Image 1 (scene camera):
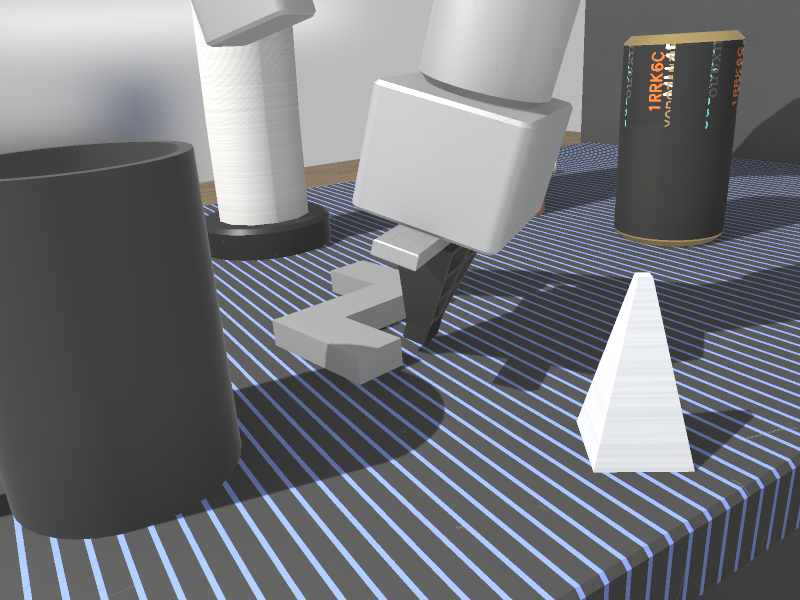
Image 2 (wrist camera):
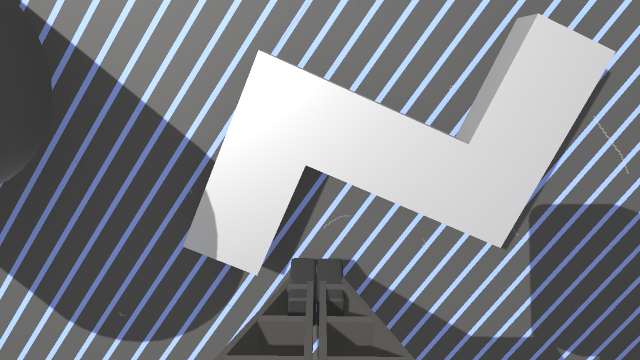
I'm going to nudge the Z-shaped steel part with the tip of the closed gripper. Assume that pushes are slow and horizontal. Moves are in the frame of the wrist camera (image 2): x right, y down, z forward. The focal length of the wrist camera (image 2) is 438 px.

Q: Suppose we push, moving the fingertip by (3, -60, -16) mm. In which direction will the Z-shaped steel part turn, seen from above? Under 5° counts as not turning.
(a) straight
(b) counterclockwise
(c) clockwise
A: c
